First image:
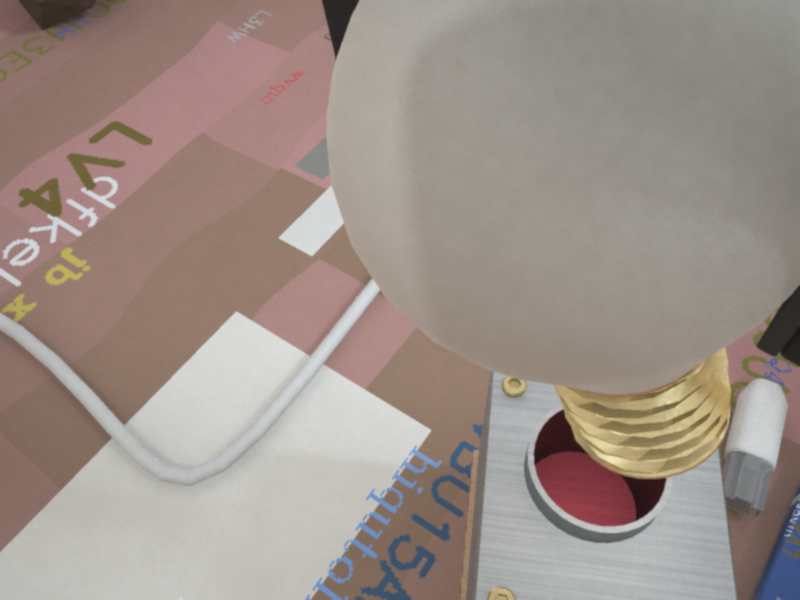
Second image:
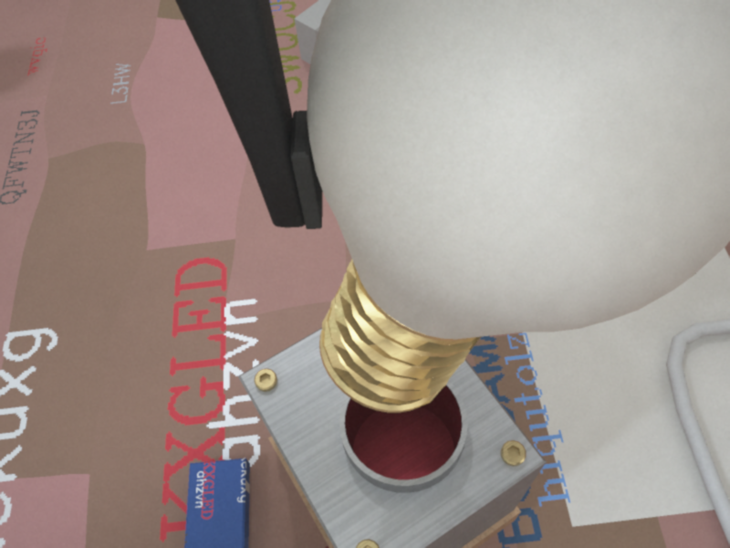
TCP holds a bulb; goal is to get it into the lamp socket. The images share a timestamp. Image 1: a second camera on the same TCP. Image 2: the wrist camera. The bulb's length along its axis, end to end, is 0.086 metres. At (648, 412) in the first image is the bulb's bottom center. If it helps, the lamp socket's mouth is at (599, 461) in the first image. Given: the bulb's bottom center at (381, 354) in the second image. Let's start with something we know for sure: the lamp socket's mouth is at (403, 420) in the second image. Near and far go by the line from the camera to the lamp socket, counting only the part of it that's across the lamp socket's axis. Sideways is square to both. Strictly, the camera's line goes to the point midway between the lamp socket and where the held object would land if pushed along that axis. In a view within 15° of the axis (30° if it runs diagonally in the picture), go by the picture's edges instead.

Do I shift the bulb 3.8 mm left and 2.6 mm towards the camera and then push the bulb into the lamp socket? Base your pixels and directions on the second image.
No. That move goes the wrong way. Tilt the bulb's tail end 20° left and 8° towards the camera, pivoting on its bottom. Move the bulb 3.8 mm right and 2.6 mm towards the camera. Then push it straight in.
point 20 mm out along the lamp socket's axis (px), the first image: (620, 418)
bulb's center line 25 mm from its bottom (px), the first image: (623, 321)
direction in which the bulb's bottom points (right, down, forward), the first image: [0.38, 0.63, 0.68]
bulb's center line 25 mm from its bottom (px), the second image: (429, 274)
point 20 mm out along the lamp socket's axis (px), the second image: (402, 388)
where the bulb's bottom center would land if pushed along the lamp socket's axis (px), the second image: (386, 410)
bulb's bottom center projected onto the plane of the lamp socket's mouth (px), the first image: (609, 481)
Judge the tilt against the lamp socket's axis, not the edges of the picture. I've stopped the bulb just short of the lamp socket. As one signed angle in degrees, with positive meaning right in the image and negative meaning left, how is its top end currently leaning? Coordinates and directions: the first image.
-21°
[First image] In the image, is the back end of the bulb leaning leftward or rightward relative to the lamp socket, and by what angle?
Leftward, 21°
